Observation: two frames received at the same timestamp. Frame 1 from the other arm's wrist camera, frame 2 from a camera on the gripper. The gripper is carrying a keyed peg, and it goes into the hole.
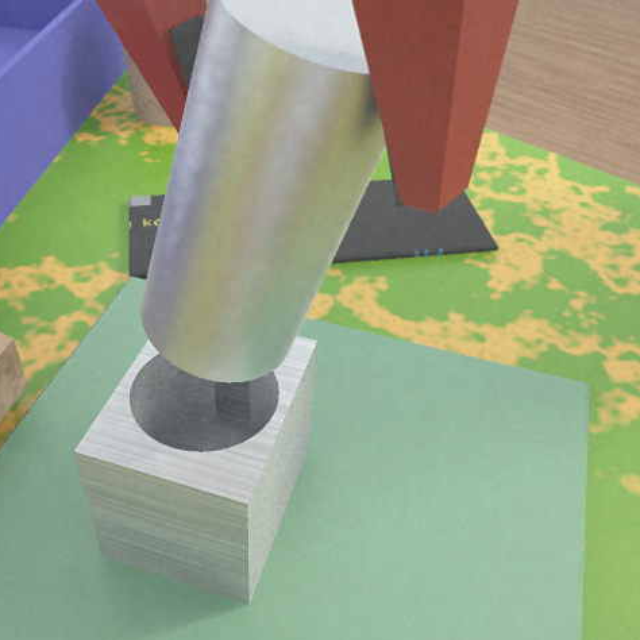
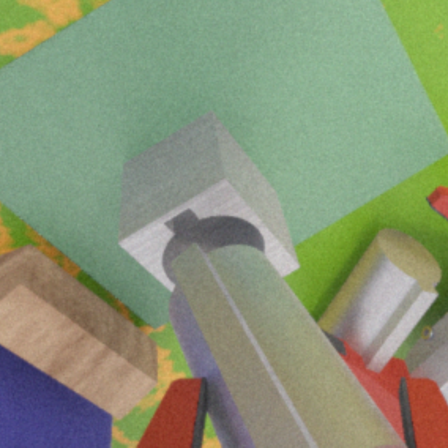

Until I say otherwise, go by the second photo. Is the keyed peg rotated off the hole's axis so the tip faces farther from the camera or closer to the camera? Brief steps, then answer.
If it were straight, the keyed peg would be seen about 49° from end-on
It's seen about 43° from end-on
Its back end leans 49 - 43 = 6° closer to the camera, so its tip points farther from the camera
Answer: farther

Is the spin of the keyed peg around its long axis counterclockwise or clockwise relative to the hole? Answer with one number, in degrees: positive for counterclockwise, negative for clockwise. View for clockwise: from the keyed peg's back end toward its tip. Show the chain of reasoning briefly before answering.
Across its tip, its midline runs from (179, 334) to (266, 256)
Matched to the hole, that would run from (179, 334) to (265, 256)
So it's rolled about 1° clockwise
Answer: -1

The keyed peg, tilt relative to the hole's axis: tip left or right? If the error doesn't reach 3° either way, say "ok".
left

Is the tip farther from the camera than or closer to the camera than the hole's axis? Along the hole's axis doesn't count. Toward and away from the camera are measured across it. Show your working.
The second photo: tip at (223, 294), hole at (214, 255)
The first photo: tip at (218, 319), hole at (204, 392)
Let g be the gap along the axis, d the offset away from the second photo's camera, and s the offset to the right in the second photo
s ≈ 0.7 mm
In the second photo it looks 7.7 mm out along the axis: 0.71 g + 0.71 d = 7.7
In the first photo it looks 10.2 mm out along the axis: 0.67 g - 0.46 d - 0.58 s = 10.2
Solving: g = 13.8 mm, d = -3.0 mm
Answer: closer

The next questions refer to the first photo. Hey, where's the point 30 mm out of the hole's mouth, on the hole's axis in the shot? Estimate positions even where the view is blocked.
(193, 232)

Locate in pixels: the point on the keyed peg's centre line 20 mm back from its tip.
(254, 214)

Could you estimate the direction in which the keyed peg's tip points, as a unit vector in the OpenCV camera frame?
[-0.27, 0.64, 0.72]

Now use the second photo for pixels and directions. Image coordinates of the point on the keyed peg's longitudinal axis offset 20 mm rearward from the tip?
(264, 367)

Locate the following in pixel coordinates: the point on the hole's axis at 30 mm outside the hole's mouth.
(232, 379)

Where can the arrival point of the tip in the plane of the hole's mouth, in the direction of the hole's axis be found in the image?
(216, 245)

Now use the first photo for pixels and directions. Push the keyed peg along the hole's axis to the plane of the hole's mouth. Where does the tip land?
(221, 384)

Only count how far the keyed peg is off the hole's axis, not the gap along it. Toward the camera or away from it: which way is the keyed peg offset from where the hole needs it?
Away

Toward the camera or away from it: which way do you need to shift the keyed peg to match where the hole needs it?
Toward
